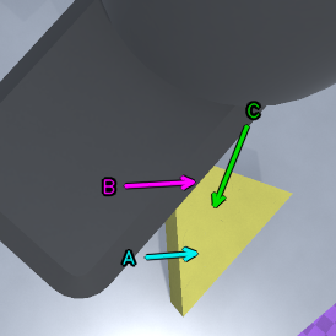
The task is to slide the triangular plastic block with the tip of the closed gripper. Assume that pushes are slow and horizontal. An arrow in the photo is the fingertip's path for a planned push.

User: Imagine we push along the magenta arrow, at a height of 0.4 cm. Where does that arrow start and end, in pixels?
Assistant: From (126, 186) to (192, 182)

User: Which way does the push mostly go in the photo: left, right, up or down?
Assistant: right

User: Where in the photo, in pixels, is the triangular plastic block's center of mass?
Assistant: (206, 219)

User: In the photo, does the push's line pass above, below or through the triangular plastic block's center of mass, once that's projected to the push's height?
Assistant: Above it

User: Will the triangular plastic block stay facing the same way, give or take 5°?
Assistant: No.
